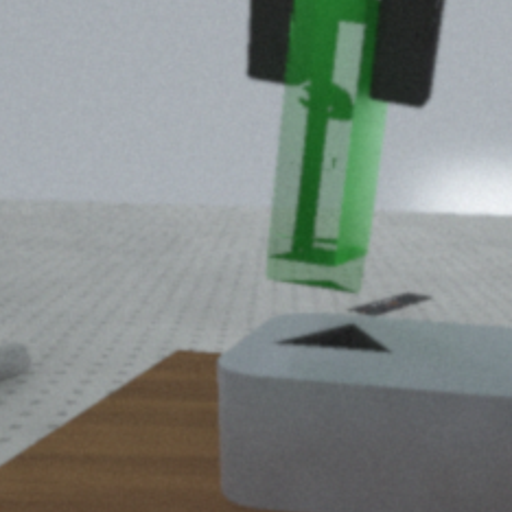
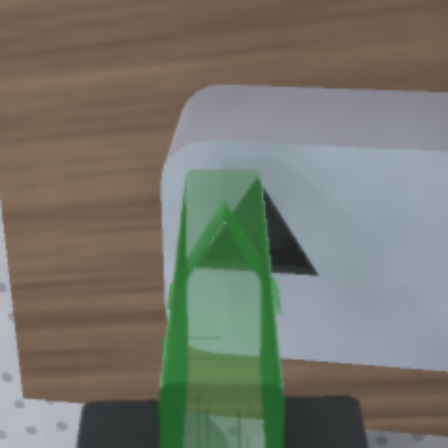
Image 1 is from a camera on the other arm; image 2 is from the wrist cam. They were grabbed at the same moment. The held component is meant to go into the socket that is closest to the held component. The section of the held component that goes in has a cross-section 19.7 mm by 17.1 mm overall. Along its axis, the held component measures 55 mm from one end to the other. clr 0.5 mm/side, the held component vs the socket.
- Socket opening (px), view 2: (256, 241)
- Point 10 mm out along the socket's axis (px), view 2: (253, 275)
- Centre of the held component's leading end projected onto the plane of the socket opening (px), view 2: (228, 220)
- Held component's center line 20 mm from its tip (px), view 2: (223, 326)
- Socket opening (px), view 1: (339, 339)

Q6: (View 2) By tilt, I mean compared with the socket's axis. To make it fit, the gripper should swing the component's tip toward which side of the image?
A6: Right
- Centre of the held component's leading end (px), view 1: (319, 284)
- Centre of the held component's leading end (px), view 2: (223, 254)

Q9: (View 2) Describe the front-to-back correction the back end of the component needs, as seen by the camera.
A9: Leaning away from the camera

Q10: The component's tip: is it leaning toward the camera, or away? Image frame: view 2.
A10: away

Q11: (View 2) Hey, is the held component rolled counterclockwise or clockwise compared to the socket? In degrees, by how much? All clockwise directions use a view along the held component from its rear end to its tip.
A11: 0 degrees

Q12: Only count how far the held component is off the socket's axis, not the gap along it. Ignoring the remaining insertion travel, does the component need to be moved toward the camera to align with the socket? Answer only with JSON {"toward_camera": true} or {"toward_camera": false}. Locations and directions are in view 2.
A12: {"toward_camera": false}
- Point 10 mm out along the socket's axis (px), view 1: (340, 291)
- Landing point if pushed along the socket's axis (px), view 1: (318, 332)
